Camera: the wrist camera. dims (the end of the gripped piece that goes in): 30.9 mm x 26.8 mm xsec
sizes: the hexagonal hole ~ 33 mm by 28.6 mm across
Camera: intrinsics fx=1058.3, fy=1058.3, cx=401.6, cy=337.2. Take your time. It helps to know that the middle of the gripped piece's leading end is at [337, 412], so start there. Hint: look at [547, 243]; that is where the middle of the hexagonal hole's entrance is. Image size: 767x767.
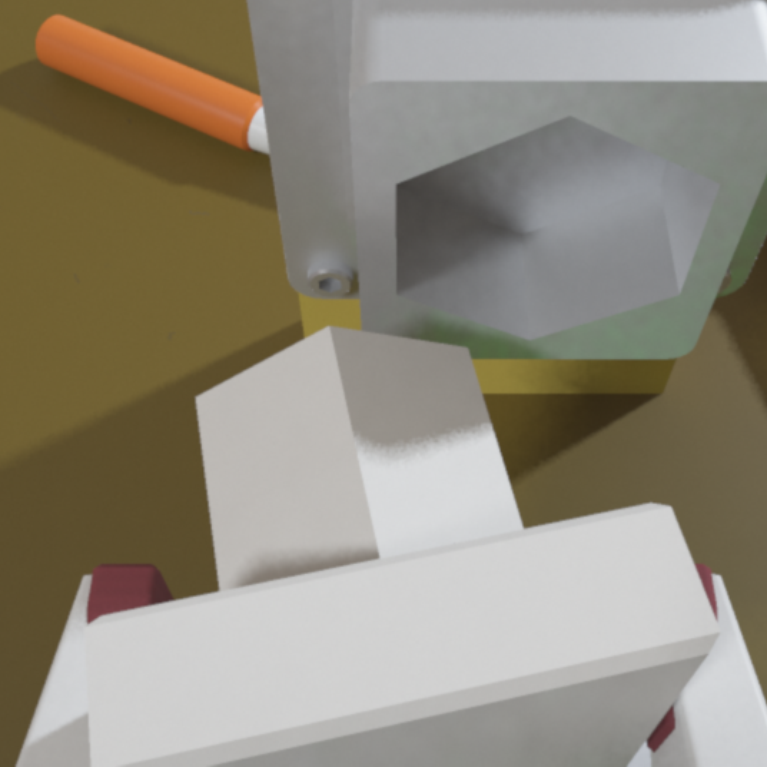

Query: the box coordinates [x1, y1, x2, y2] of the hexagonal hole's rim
[395, 124, 714, 334]
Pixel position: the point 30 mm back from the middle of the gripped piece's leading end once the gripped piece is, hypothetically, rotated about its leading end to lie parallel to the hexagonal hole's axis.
[326, 712]
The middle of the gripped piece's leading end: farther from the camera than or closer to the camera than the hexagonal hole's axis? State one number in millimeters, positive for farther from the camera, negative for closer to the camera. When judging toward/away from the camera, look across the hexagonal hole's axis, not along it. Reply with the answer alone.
16
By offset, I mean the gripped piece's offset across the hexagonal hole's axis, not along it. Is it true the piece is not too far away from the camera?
No
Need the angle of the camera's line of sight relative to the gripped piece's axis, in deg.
59.3°
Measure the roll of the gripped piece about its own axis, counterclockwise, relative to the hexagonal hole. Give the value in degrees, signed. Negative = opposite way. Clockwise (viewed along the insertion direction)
0.0
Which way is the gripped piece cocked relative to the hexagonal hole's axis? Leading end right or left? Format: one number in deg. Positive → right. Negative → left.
-12.3
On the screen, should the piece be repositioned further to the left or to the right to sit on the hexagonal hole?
It should be repositioned further to the right.
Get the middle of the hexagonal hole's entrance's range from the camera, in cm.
10.1 cm
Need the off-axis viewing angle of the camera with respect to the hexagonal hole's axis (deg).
51.5°
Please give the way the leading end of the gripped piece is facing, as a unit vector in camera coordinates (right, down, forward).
[-0.21, -0.80, 0.56]
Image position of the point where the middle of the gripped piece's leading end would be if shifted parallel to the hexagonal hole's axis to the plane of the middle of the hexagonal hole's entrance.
[340, 340]
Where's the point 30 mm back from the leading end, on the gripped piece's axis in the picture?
[399, 703]
